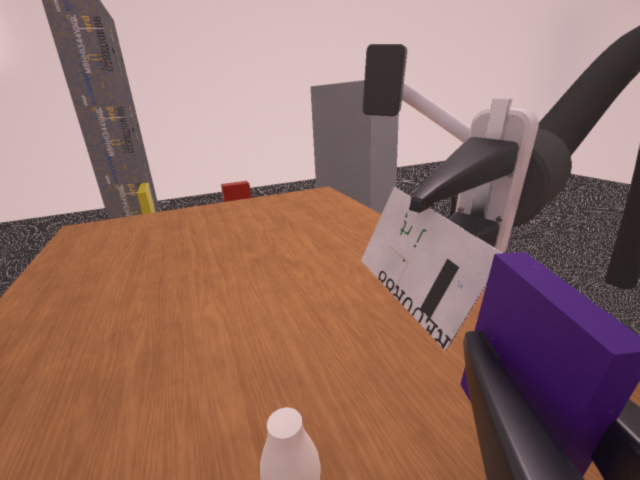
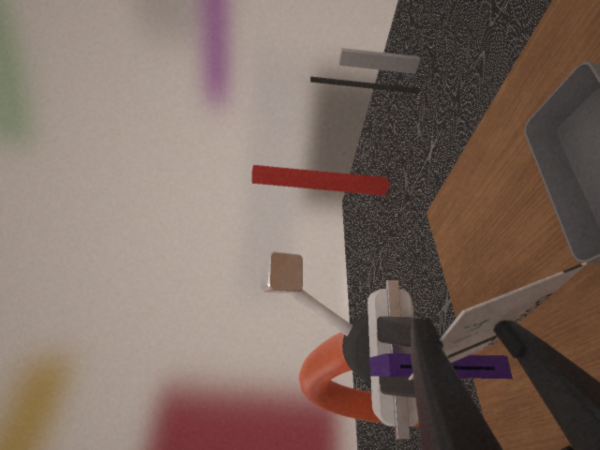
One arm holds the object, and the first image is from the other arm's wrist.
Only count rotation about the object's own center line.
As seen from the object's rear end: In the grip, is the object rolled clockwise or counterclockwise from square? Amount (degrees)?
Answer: Counterclockwise, 20.4 deg
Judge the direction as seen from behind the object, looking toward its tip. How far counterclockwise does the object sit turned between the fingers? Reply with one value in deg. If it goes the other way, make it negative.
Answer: 20.4
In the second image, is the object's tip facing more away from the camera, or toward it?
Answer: Away
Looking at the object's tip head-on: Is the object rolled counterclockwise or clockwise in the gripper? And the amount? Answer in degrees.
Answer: Clockwise, 20.4 deg
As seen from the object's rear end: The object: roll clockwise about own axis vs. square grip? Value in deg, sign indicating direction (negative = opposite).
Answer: -20.4
